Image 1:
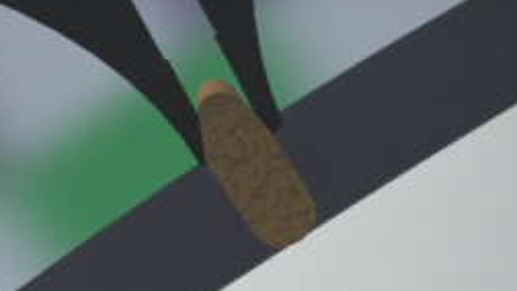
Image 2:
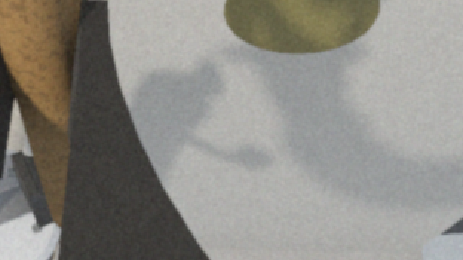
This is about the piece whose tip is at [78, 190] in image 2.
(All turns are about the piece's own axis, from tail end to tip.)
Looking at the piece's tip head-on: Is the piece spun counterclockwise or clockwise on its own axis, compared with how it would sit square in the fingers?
Counterclockwise
